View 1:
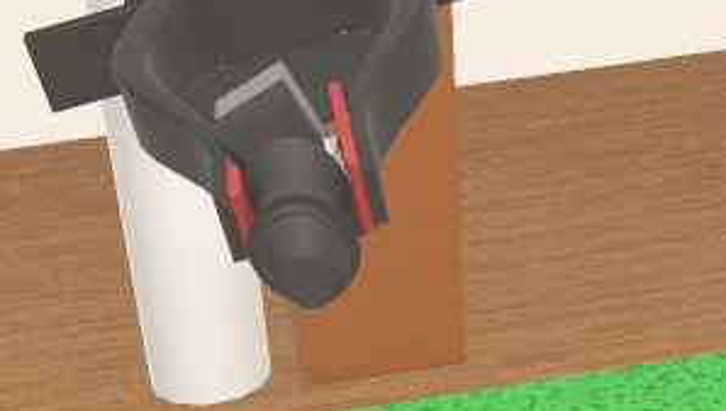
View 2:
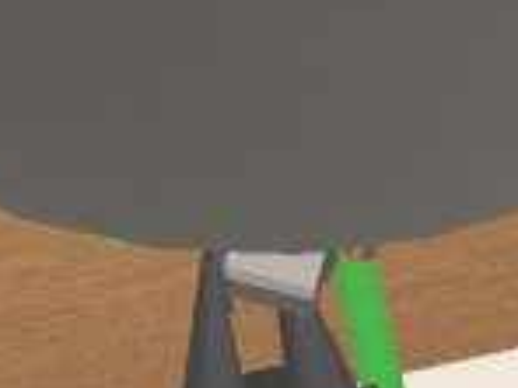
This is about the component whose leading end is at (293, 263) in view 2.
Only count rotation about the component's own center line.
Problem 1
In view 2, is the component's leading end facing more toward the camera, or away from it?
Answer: away
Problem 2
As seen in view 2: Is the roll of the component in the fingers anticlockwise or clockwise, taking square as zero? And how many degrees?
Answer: 17 degrees clockwise
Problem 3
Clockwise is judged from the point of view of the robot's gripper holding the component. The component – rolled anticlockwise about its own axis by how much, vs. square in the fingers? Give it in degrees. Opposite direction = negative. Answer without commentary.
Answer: -17
